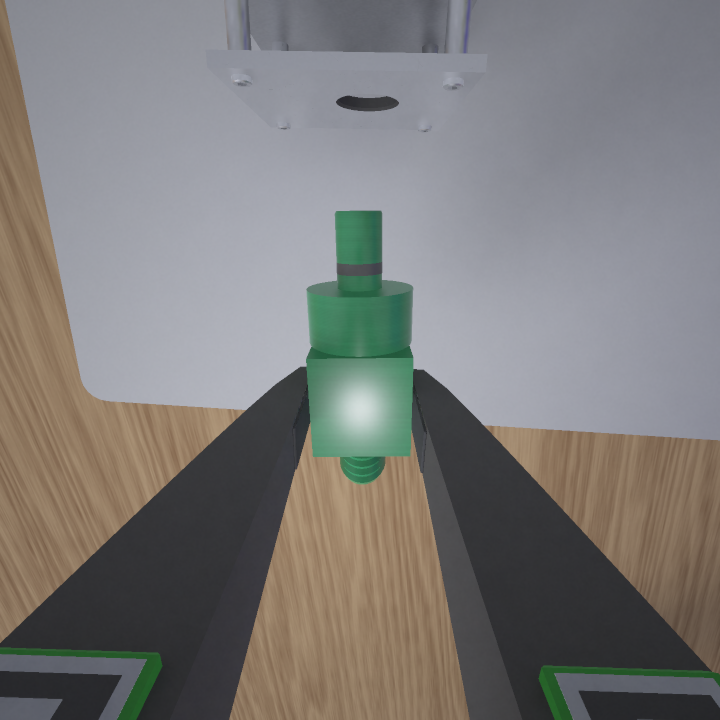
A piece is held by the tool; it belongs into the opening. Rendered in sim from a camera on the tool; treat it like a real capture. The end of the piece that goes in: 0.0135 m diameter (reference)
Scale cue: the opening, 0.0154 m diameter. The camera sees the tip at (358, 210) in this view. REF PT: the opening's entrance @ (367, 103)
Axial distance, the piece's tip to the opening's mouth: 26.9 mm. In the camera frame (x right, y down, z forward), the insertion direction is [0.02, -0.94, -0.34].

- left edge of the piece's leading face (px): (335, 211)
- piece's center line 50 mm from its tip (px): (361, 374)
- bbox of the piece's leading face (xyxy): [335, 210, 381, 211]
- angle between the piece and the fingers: 90°
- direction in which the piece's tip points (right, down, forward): [-0.02, -0.94, -0.35]
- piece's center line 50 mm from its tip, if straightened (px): (355, 374)
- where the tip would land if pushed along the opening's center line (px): (360, 99)
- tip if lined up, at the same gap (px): (365, 211)
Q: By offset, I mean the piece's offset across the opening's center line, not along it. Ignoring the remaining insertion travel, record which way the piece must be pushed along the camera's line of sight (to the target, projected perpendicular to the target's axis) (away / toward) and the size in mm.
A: Away, 3.2 mm
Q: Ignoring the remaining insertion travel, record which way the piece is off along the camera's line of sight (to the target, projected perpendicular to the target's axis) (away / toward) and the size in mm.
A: Toward, 3.2 mm
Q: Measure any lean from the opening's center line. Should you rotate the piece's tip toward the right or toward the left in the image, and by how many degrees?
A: Toward the right, 2°
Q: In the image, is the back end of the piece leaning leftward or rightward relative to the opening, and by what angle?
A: Rightward, 2°
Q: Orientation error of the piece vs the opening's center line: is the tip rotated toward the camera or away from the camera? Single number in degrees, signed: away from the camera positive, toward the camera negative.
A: 0
